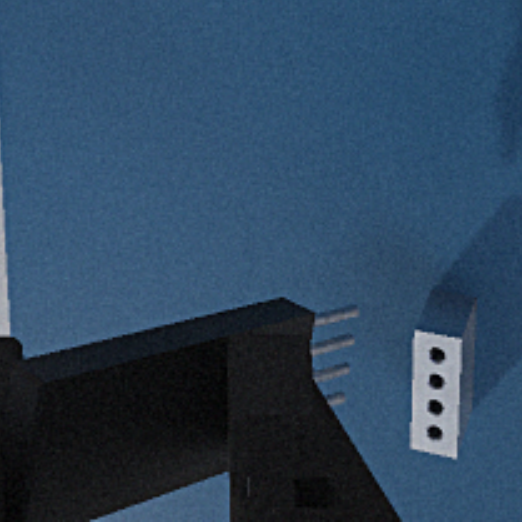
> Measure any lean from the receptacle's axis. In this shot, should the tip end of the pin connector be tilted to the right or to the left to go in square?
It should be tilted to the left.
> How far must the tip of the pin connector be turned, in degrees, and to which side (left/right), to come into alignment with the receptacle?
28 degrees, left
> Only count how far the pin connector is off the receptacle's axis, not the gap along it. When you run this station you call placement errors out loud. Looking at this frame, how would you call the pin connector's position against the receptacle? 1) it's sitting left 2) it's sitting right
1
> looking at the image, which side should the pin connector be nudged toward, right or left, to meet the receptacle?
right
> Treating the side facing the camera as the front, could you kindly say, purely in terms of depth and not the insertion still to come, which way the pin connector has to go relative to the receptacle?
Toward the back
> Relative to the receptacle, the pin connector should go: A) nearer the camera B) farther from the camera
B
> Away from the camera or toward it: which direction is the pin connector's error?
Toward the camera.
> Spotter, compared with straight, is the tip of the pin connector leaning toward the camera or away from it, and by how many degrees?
Away from the camera, 5°
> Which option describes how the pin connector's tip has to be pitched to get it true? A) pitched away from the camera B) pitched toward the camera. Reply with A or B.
B
